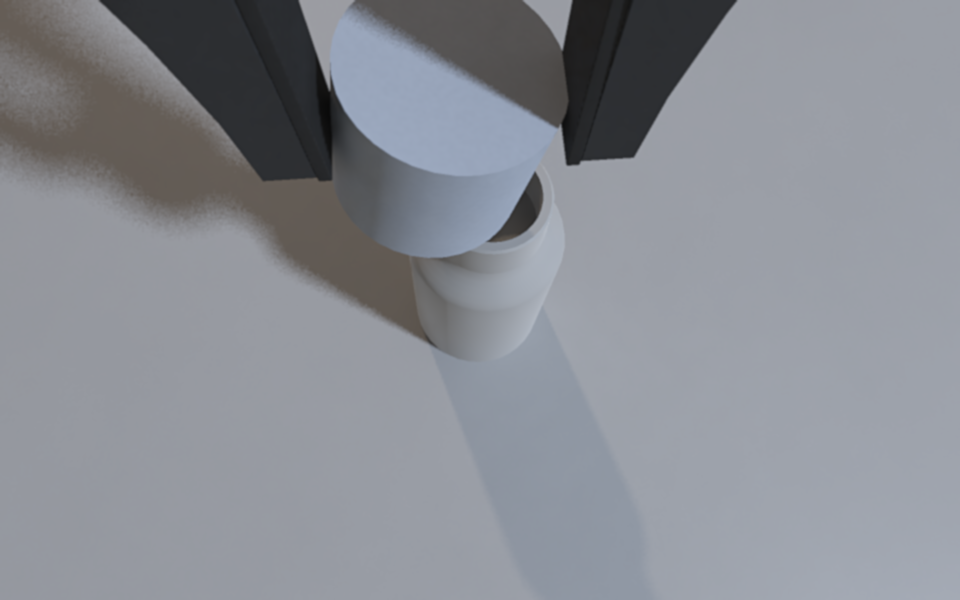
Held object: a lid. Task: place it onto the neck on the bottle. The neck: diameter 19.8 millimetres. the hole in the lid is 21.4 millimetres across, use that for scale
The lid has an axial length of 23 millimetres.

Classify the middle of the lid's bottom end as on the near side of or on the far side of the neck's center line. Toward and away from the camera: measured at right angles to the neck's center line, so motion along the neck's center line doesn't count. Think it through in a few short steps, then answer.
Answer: Leading end at (426, 171), neck at (491, 194)
Gap along the axis ≈ 10.4 mm
Pushed straight on, it lands at (428, 203)
Its miss has a component of 11.9 px to the near side
Scale that way ≈ 5.82 px/mm
Offset = 11.9 / 5.82 = 2.0 mm
So: Near side

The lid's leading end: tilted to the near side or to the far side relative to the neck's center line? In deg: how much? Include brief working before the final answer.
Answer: If it were straight, the lid would be seen about 28° from end-on
It's seen about 30° from end-on
Its rear end leans 30 - 28 = 2° to the far side, so its leading end points to the near side
So: Near side, 2 degrees

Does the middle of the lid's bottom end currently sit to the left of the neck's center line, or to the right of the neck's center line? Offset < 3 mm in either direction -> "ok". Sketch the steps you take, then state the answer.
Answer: Leading end at (426, 171), neck at (491, 194)
Gap along the axis ≈ 10.4 mm
Pushed straight on, it lands at (428, 203)
Its miss has a component of 62.5 px left
Scale that way ≈ 6.41 px/mm
Offset = 62.5 / 6.41 = 9.8 mm
So: Left

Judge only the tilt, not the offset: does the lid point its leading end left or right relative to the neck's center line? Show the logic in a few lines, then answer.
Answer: Leading end at (426, 171)
20 mm back along its center line: (449, 84)
If it were straight, that would be at (421, 85)
The difference has a component of 27.8 px right
At about 8.89 px/mm, that's 27.8 / 8.89 = 3.1 mm
Its rear end leans asin(3.1 / 20) = 9° that way, so its leading end points left
So: Left

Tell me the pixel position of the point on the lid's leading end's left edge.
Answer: (331, 159)

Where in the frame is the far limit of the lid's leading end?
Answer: (431, 92)

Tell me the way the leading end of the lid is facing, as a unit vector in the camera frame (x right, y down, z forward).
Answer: [-0.19, 0.31, 0.93]

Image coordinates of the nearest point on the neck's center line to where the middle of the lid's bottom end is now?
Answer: (496, 161)

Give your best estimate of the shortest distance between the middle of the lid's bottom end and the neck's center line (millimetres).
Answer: 10.0 mm
